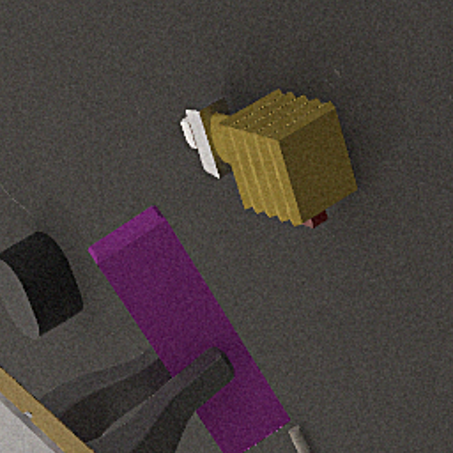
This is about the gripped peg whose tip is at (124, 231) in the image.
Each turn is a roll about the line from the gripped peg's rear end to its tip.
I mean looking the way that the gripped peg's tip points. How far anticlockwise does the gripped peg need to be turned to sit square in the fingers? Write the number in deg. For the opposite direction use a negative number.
-11
